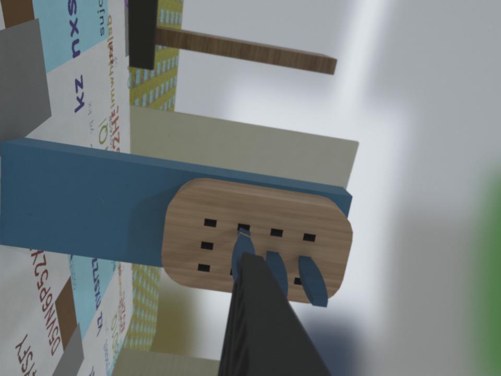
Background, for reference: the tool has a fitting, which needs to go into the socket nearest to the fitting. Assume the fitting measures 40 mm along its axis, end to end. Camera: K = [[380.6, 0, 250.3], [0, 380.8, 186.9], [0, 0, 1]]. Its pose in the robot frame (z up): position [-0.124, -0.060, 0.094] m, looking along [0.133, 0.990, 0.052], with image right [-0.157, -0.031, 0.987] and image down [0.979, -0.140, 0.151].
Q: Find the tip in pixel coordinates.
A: (243, 232)
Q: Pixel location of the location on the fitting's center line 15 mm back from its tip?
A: (243, 247)
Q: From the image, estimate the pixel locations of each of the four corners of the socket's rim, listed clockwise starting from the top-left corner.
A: (238, 223), (250, 225), (249, 232), (236, 230)
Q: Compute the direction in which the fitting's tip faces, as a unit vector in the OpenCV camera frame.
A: [-0.01, -0.24, 0.97]
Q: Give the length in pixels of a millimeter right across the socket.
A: 2.6
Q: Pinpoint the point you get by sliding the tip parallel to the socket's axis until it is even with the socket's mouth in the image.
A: (244, 230)
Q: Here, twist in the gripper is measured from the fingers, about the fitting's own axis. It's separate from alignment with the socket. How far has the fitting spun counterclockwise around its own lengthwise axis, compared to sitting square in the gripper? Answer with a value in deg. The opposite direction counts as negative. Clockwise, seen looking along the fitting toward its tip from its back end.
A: -10
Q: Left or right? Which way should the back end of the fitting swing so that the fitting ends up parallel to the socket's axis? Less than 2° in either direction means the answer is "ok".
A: ok
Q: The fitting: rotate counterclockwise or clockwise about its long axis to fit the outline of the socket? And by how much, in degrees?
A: Counterclockwise, 17°
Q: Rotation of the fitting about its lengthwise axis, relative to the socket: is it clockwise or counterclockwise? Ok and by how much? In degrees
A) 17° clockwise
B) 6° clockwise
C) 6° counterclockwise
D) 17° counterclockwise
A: A
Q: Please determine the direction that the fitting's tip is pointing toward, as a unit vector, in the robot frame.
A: [-0.10, 0.99, 0.00]
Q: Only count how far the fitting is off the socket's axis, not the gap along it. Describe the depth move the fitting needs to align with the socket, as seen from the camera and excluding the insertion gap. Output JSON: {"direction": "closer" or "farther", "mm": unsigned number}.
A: {"direction": "closer", "mm": 1.0}
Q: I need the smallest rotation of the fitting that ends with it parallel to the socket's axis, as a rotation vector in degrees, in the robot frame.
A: [0, 0, 0]
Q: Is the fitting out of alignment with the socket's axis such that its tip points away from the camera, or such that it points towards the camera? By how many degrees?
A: 0°
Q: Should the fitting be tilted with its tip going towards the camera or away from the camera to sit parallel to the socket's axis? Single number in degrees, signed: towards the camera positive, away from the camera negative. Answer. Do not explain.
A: 0
